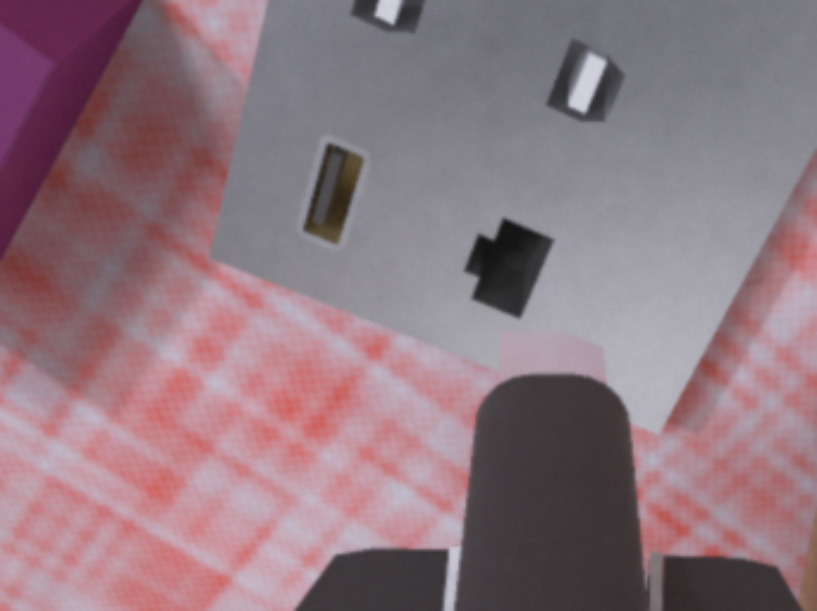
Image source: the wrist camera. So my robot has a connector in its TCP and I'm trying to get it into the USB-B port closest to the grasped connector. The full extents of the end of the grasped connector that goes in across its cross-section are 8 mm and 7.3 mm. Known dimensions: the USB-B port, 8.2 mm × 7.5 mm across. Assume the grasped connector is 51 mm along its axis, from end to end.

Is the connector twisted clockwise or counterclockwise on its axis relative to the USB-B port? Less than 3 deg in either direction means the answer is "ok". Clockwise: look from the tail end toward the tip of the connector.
Counterclockwise
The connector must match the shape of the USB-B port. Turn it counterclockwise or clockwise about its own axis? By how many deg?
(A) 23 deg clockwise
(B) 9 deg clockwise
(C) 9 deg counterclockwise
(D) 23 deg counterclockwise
A
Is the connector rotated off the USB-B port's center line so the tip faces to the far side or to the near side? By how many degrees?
Far side, 2 deg
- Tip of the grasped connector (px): (554, 381)
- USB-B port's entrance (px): (587, 85)
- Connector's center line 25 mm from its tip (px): (552, 580)
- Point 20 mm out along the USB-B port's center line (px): (586, 142)
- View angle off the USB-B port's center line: 16 deg
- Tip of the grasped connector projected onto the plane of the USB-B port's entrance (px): (568, 82)
